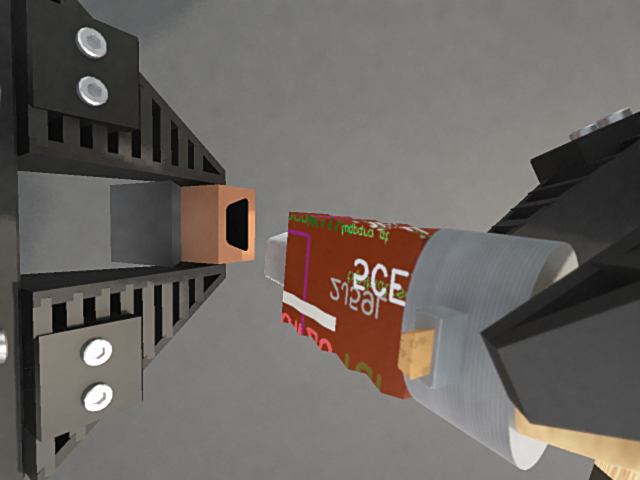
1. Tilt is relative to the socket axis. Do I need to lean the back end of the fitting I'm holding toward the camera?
No.

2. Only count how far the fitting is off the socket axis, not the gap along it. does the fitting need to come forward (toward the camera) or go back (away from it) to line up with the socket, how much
back, 1.2 mm

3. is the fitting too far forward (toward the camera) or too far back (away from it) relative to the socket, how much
too far forward, 1.2 mm

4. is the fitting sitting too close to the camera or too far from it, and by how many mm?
too close to the camera, 1.2 mm

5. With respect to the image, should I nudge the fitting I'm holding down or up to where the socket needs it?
up

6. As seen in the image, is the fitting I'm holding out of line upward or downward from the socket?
downward

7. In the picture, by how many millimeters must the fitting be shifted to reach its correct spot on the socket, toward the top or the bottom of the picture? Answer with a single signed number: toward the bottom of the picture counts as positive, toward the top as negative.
-7.4 mm

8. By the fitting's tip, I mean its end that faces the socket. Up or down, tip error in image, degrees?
Up 6.8°

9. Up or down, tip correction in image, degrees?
Down 6.8°

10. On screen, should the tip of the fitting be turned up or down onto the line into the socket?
down
